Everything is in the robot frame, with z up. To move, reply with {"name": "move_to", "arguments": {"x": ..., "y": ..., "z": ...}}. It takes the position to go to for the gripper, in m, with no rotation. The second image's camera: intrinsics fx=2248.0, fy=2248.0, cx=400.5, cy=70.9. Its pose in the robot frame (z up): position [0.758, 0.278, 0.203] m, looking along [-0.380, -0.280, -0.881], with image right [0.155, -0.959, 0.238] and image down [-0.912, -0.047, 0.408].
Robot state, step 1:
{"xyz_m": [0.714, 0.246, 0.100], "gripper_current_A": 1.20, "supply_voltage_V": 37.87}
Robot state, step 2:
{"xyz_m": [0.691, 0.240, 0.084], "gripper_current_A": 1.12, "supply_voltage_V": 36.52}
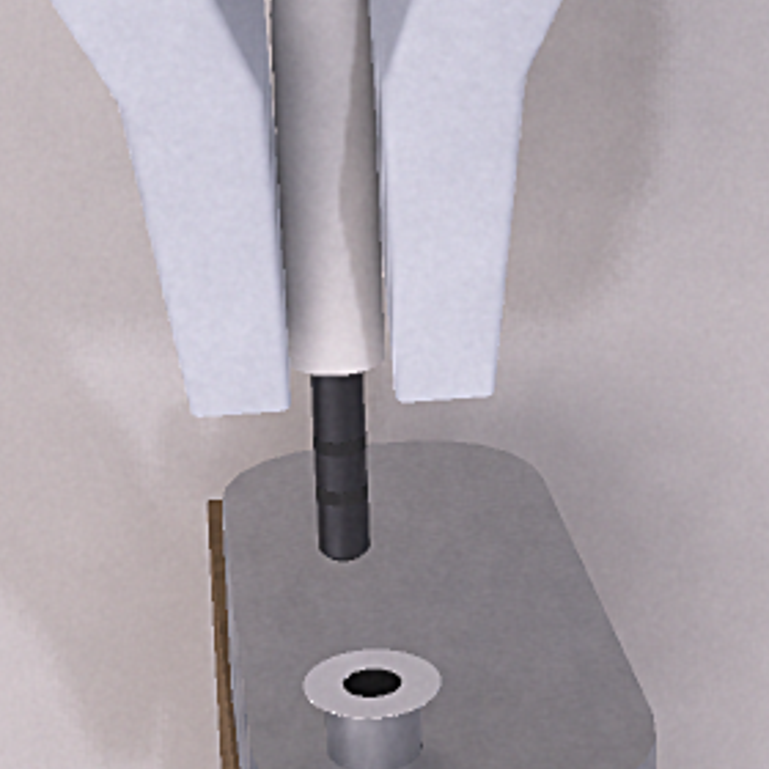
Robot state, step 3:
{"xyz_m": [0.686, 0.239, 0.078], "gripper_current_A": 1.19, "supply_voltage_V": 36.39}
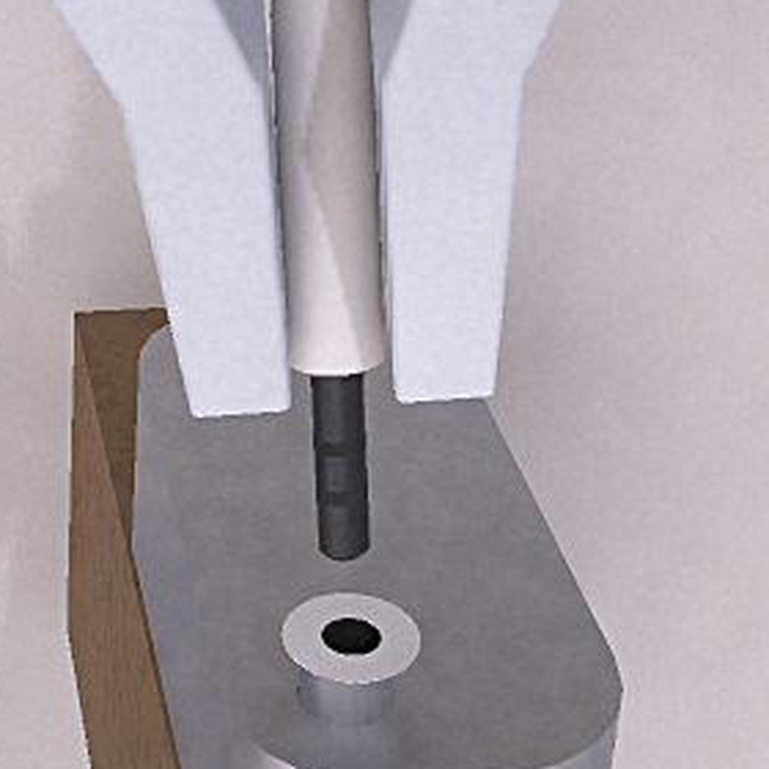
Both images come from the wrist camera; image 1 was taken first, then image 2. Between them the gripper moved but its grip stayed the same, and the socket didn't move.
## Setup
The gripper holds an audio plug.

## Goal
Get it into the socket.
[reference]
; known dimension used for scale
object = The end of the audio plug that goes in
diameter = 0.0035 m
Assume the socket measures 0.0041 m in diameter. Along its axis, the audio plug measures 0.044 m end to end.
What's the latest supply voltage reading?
36.39 V
